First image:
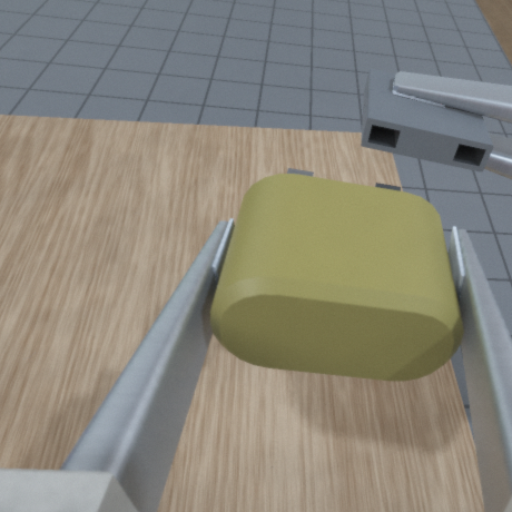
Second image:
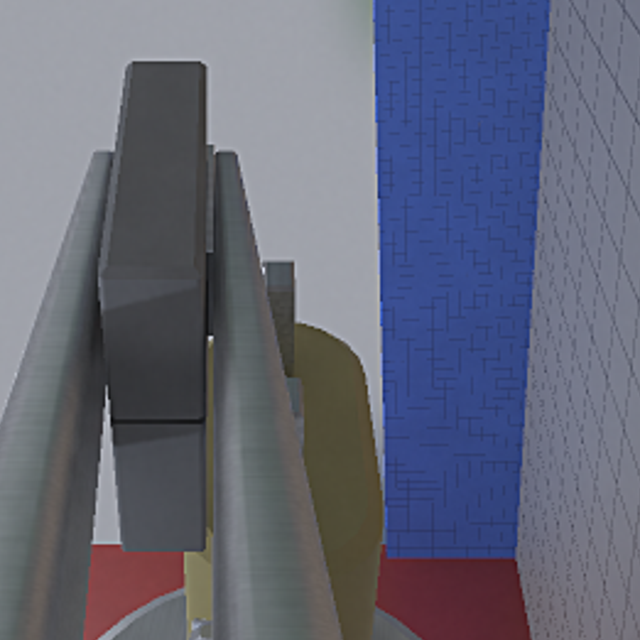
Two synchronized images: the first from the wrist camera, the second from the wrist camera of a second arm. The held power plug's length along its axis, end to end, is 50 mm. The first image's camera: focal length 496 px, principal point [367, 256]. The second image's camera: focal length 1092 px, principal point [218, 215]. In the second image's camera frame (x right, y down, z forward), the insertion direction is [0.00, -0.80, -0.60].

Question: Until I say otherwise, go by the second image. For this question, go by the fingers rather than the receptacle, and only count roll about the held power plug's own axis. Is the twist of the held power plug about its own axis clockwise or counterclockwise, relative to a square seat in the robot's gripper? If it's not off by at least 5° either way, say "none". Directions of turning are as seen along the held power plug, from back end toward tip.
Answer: Clockwise
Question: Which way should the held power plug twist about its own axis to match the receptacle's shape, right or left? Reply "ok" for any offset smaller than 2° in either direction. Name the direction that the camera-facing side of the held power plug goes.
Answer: ok
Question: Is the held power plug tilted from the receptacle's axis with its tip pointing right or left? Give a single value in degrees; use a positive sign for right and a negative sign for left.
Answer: -1
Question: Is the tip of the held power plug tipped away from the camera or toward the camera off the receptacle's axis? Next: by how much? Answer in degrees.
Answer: Away, 2°
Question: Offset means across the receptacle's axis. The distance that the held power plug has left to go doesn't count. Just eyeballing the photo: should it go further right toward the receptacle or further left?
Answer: It should go further left.
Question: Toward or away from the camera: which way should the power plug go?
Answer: Toward the camera
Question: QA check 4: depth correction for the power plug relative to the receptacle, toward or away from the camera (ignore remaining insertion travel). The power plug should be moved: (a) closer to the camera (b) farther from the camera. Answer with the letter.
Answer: a
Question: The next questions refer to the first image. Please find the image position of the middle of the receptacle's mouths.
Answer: [427, 146]
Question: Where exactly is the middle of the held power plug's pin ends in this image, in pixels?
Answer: [343, 182]
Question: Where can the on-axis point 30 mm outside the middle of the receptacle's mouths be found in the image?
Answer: [438, 217]
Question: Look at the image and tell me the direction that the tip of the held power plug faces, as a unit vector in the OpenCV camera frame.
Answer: [-0.02, -0.67, 0.74]
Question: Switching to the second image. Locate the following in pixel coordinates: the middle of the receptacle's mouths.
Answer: [169, 420]
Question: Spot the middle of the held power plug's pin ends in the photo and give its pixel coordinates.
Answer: [281, 329]
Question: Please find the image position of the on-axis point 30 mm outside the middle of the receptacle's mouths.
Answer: [176, 592]
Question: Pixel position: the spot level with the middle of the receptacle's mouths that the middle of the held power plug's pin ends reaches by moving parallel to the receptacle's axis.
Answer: [283, 301]
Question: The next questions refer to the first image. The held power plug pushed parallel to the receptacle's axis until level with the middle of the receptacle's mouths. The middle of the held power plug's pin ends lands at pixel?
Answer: [344, 173]
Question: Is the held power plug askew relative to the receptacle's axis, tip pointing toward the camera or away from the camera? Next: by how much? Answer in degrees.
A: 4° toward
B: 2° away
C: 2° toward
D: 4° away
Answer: C
